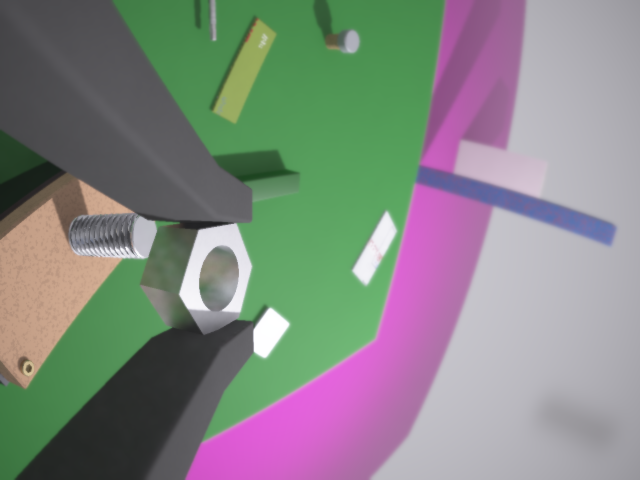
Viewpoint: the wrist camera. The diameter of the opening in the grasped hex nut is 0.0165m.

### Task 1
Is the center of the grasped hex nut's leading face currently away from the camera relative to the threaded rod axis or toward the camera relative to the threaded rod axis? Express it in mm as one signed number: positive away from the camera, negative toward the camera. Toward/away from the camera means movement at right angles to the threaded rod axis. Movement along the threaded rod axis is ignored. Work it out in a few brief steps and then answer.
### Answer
Leading end at (180, 271), threaded rod at (145, 235)
Gap along the axis ≈ 24.2 mm
Pushed straight on, it lands at (112, 267)
Its miss has a component of 33.0 px toward the camera
Scale that way ≈ 1.85 px/mm
Offset = 33.0 / 1.85 = 17.8 mm
Answer: -17.8
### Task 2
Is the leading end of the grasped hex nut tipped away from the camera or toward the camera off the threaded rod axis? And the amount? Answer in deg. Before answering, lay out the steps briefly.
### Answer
Leading end at (180, 271)
10 mm back along its center line: (209, 276)
If it were straight, that would be at (213, 272)
The difference has a component of 3.8 px toward the camera
At about 1.63 px/mm, that's 3.8 / 1.63 = 2.3 mm
Its rear end leans asin(2.3 / 10) = 13° that way, so its leading end points away from the camera
Answer: away, 13 degrees
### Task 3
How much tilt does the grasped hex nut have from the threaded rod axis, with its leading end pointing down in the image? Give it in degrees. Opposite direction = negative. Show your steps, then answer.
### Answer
Leading end at (180, 271)
10 mm back along its center line: (209, 276)
If it were straight, that would be at (213, 272)
The difference has a component of 3.4 px down in the image
At about 3.95 px/mm, that's 3.4 / 3.95 = 0.9 mm
Its rear end leans asin(0.9 / 10) = 5° that way, so its leading end points up in the image
Answer: -5
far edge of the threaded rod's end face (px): (157, 236)
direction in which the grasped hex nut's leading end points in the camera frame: [-0.93, -0.07, 0.36]
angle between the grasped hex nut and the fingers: 76 degrees
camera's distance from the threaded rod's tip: 12.3 cm
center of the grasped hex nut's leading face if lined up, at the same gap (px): (208, 235)
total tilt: 14 degrees
